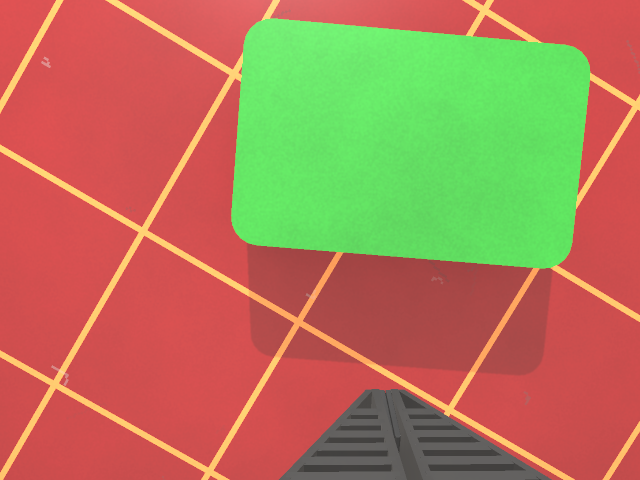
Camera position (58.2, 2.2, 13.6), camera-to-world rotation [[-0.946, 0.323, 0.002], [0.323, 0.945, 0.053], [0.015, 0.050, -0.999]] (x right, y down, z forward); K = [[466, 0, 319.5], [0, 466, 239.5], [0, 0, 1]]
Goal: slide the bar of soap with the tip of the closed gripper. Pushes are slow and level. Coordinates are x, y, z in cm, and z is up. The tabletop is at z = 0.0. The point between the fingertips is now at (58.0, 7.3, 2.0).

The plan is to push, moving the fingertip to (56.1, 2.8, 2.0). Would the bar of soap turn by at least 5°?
No.
